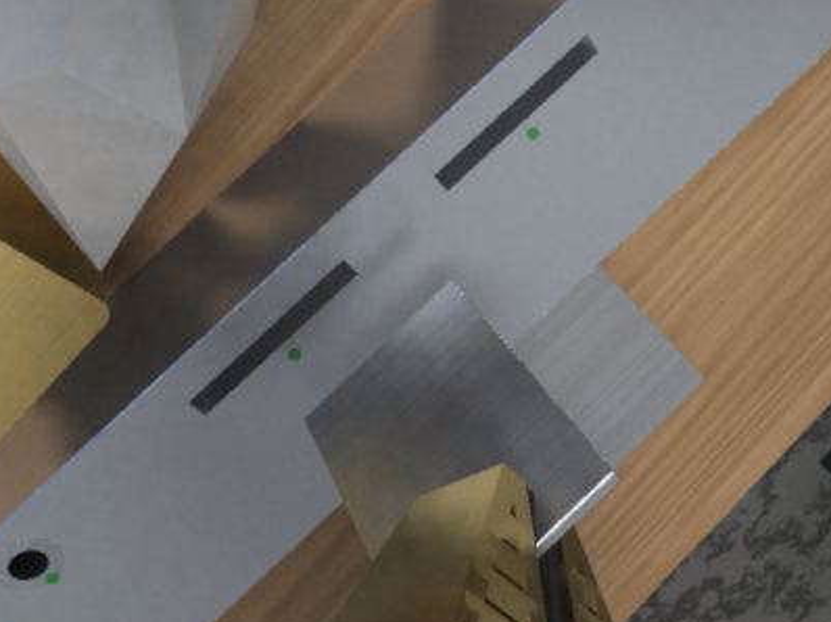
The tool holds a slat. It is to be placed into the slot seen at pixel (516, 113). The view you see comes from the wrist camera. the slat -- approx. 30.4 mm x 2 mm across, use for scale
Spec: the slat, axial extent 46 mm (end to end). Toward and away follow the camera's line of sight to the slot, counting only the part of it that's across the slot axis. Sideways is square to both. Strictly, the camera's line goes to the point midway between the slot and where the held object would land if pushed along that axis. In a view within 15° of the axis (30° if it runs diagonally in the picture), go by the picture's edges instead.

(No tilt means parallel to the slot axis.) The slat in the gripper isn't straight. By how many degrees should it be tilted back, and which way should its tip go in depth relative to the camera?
2°, tip away from the camera
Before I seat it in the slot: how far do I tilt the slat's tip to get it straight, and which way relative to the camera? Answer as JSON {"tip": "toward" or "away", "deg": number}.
{"tip": "away", "deg": 2}
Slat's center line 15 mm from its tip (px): [418, 409]
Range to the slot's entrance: 15.6 cm
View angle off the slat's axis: 39°
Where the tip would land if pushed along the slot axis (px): [362, 319]
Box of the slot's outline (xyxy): [433, 34, 598, 191]
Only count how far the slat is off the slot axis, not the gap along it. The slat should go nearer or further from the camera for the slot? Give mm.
Nearer, 10.1 mm.
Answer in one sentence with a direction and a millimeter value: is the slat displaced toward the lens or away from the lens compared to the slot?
It is displaced 10.1 mm away from the lens.
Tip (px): [381, 351]
